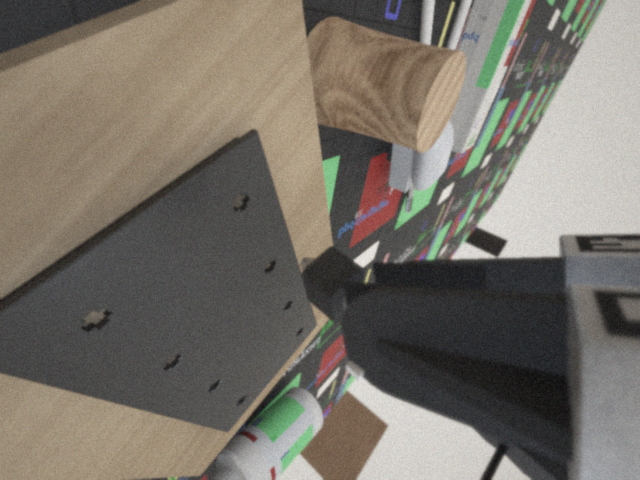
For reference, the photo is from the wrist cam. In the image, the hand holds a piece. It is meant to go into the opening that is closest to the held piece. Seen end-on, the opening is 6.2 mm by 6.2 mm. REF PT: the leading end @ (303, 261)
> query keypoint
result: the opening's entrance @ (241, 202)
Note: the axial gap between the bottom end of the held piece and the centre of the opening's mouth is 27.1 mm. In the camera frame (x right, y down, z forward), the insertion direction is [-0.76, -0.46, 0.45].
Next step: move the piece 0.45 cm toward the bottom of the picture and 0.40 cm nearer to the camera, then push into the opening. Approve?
No. That move goes the wrong way. Tilt the piece's rear end 4° toward the top of the picture and 2° further from the camera, pivoting on its leading end. Turn it 3° anticlockwise, as seen from its rear end. Move the piece 0.45 cm toward the top of the picture and 0.40 cm nearer to the camera. Then push it straight in.
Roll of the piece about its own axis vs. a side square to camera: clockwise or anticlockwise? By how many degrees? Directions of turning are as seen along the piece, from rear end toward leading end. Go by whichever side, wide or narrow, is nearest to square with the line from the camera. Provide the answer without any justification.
22° clockwise
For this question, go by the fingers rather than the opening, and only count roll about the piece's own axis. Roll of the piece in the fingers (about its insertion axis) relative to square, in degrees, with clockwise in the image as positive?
-30°
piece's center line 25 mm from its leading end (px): (374, 317)
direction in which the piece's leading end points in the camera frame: [-0.71, -0.51, 0.49]
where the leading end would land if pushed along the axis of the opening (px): (241, 219)
